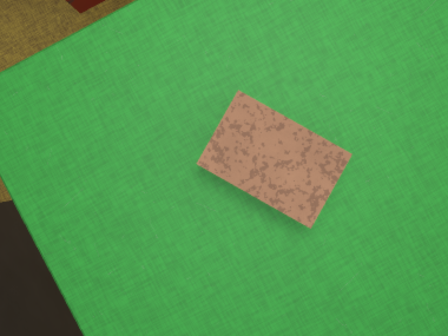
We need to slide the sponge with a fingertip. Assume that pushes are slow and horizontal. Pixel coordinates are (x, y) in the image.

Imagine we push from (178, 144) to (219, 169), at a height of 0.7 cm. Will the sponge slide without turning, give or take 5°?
No
